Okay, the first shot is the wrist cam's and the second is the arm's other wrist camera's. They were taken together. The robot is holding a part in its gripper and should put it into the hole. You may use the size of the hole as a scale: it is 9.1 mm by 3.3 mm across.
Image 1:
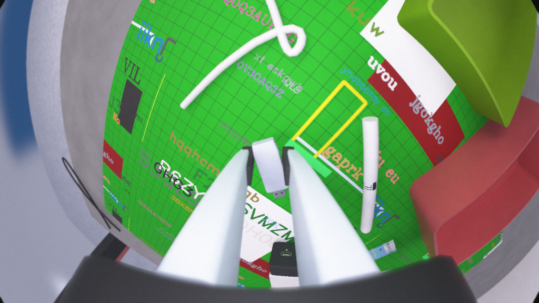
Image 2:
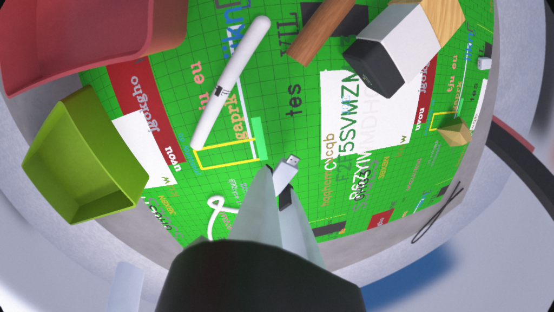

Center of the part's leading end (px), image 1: (280, 196)
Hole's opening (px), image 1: (286, 253)
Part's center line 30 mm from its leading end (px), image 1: (267, 156)
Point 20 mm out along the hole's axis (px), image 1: (285, 241)
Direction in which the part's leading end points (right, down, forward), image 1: [0.28, 0.89, 0.37]
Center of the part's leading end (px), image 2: (295, 156)
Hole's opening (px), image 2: (367, 79)
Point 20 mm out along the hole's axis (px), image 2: (347, 99)
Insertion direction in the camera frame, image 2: [0.66, -0.66, -0.37]
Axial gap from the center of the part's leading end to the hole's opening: 73.0 mm
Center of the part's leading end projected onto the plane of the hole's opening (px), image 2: (371, 82)
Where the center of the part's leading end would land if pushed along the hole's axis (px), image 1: (284, 257)
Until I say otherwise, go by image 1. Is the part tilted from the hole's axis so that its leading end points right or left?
Right
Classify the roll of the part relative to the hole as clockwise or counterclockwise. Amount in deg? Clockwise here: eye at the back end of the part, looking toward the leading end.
Unclear from this view: somewhere between 6.0 degrees clockwise and 27.0 degrees counterclockwise. A closer look or another angle would help.
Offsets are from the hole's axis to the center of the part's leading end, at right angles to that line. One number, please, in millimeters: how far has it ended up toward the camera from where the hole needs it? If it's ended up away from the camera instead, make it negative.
+3.7 mm
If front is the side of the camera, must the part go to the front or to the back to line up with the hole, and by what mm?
To the back, 3.7 mm.
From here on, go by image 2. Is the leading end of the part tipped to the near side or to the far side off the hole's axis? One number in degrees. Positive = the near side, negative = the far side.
6.7
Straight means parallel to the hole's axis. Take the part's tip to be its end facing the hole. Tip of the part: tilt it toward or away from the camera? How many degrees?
Away, 6.7°
